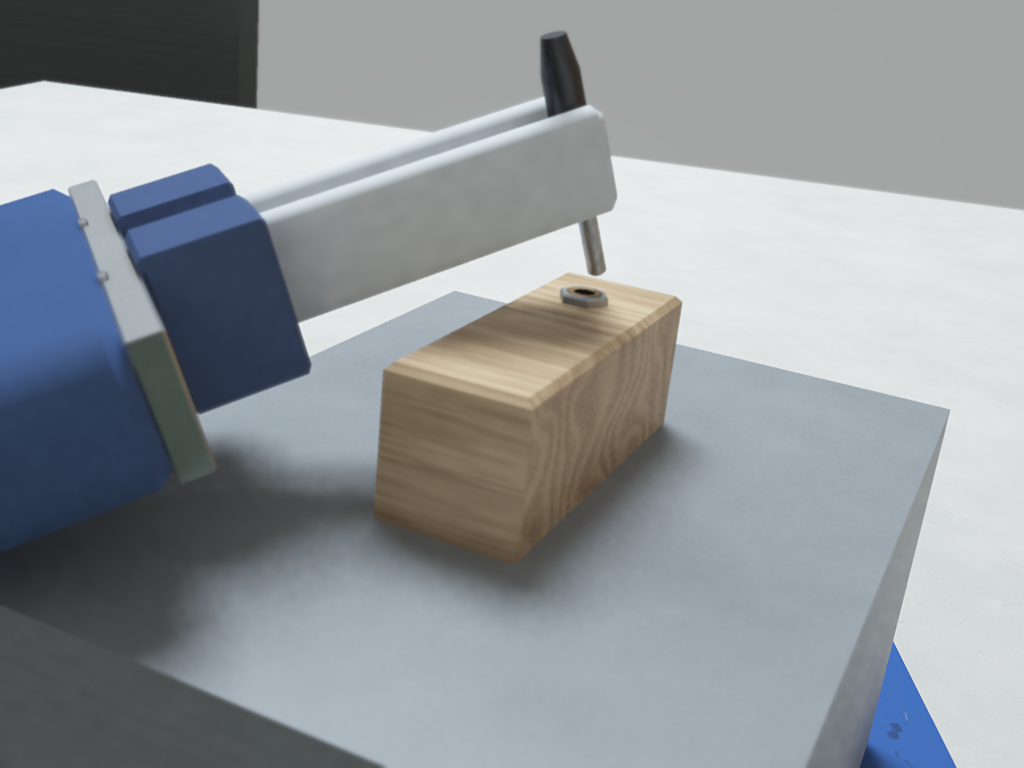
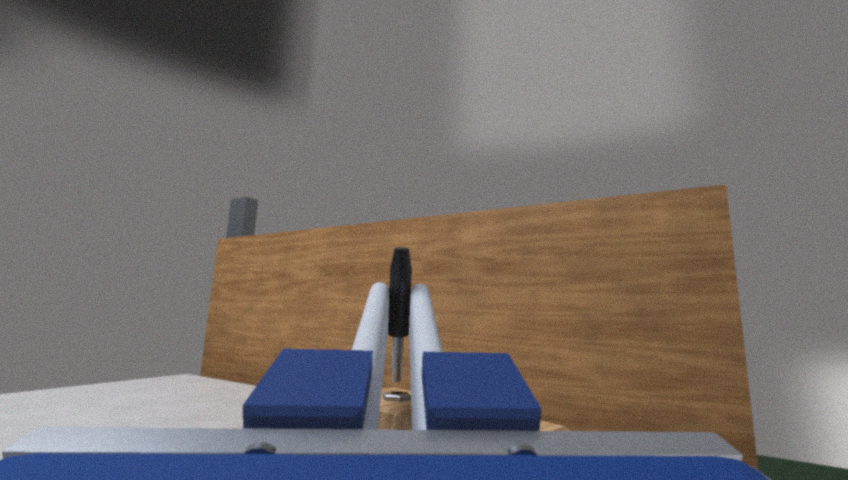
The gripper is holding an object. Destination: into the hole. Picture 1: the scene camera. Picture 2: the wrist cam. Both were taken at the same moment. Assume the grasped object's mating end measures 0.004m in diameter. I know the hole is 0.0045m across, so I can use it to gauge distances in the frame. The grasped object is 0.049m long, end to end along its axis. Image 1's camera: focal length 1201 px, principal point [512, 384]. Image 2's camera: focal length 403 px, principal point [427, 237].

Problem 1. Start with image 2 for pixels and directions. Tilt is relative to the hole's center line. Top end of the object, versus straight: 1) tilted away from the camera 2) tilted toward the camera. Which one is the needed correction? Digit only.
1
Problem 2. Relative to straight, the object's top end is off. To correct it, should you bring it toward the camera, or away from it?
away
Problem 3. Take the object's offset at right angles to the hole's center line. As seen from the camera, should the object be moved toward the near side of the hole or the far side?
near
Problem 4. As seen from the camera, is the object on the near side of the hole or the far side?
far
